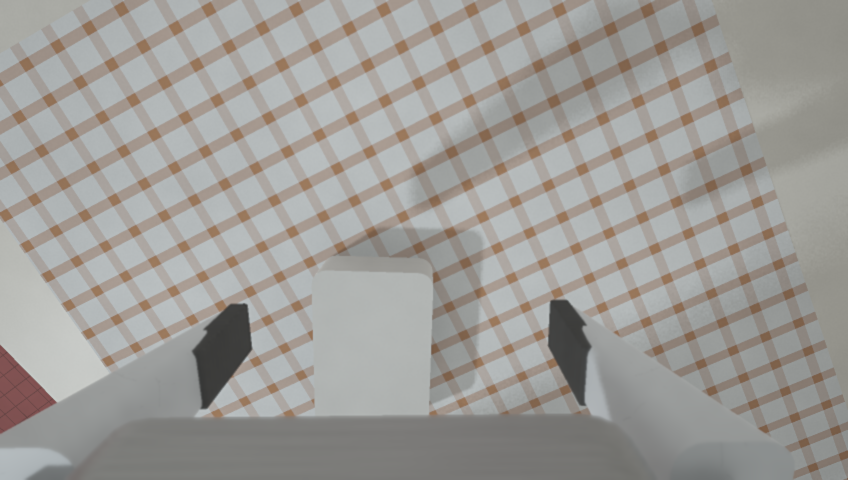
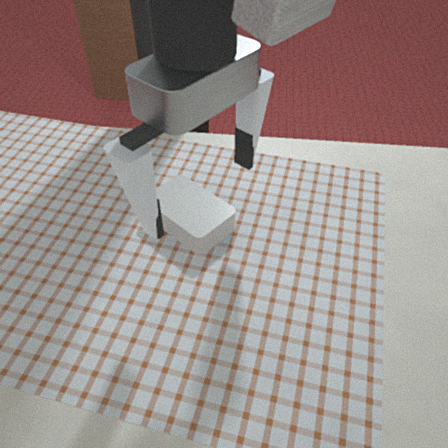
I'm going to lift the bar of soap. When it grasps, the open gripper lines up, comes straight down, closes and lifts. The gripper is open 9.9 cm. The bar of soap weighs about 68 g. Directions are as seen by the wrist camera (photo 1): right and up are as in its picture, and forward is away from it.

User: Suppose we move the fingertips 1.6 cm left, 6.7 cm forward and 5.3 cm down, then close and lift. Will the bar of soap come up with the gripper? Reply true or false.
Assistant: true

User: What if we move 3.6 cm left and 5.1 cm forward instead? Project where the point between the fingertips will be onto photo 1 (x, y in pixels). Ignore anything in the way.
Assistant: [323, 305]

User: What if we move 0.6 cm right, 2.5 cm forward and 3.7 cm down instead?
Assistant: [417, 411]

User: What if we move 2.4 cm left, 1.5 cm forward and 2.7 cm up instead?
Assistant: [335, 244]
